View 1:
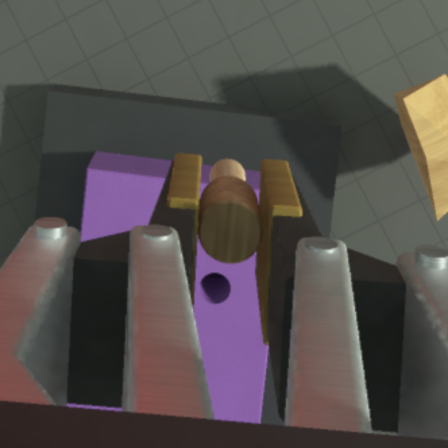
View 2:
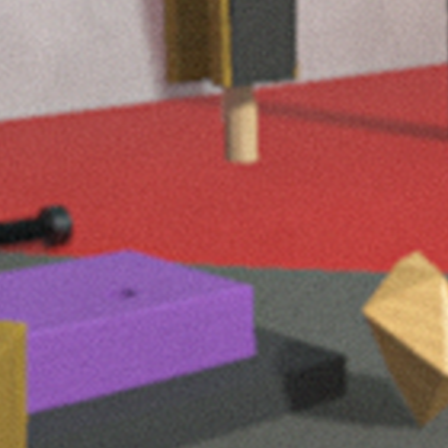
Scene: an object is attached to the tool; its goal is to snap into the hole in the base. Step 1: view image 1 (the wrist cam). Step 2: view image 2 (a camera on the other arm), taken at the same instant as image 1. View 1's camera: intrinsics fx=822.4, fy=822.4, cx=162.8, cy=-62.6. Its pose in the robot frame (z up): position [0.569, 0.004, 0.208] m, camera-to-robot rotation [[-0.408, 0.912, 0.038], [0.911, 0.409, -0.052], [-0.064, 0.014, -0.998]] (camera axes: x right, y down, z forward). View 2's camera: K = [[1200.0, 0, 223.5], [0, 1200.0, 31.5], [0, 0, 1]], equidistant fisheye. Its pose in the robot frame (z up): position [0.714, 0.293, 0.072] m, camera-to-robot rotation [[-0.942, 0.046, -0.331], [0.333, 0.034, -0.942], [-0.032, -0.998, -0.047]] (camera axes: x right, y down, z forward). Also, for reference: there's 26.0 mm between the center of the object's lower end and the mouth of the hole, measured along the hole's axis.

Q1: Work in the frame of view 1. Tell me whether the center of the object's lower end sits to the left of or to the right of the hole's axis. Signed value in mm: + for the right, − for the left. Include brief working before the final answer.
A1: Tip at (227, 176), hole at (214, 288)
Gap along the axis ≈ 26.0 mm
Pushed straight in, it lands at (226, 144)
Its miss has a component of 13.4 px to the right
Scale that way ≈ 4.0 px/mm
Offset = 13.4 / 4.0 = 3.4 mm
Answer: 3.4
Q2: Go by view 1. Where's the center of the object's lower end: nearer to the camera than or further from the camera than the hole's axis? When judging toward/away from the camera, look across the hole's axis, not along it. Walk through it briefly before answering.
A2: View 1: tip at (227, 176), hole at (214, 288)
View 2: tip at (240, 159), hole at (119, 294)
Let g be the gap along the axis, d the offset away from view 1's camera, and s the offset to the right in view 1
s ≈ 3.4 mm
In view 1 it looks -22.6 mm out along the axis: 0.4 g + 0.91 d - 0.02 s = -22.6
In view 2 it looks 30.3 mm out along the axis: 0.97 g - 0.16 d - 0.2 s = 30.3
Solving: g = 26.0 mm, d = -36.2 mm
Answer: Nearer
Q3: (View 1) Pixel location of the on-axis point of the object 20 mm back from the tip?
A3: (228, 207)
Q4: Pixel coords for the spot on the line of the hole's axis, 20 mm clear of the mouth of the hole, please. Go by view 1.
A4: (214, 326)
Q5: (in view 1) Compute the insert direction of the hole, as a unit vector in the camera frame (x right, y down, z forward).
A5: [0.06, -0.01, 1.00]
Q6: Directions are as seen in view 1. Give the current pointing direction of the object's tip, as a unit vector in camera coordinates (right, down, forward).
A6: [0.06, -0.01, 1.00]
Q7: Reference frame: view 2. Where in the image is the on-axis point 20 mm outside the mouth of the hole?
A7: (114, 206)
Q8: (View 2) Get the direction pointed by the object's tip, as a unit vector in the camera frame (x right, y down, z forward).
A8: [0.03, 1.00, 0.05]
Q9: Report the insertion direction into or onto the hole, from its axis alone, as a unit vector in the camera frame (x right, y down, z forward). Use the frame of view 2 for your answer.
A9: [0.03, 1.00, 0.05]
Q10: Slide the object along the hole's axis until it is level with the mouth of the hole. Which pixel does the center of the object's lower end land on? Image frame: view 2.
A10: (243, 266)
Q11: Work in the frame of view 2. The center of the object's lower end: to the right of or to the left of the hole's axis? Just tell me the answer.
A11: Right
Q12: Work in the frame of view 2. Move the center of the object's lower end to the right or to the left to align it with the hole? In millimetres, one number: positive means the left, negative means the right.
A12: 29.0
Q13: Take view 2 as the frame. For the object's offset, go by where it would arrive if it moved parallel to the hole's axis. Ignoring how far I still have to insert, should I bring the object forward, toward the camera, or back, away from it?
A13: I should bring it forward.
